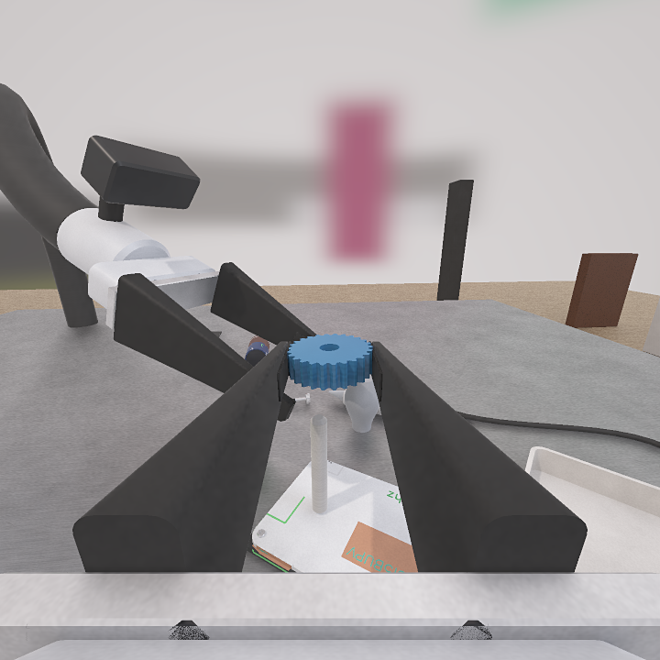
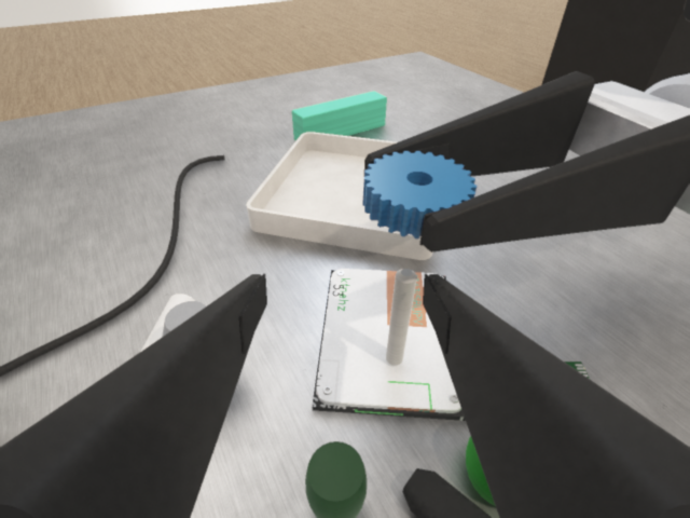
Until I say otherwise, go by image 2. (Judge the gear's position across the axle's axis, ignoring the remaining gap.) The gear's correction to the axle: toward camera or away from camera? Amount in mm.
Toward camera, 6.9 mm.

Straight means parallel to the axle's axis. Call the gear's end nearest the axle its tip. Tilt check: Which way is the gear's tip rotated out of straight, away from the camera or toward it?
The tip is rotated 2° away from the camera.
